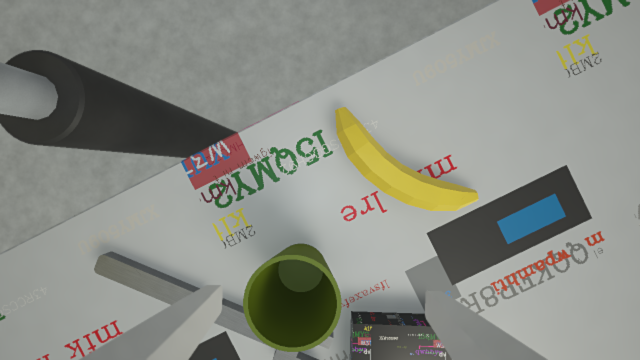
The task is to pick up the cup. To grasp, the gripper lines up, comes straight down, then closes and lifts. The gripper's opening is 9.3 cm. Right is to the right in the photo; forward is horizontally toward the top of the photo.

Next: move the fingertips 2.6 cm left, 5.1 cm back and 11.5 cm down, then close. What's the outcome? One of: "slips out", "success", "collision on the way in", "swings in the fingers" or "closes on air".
success
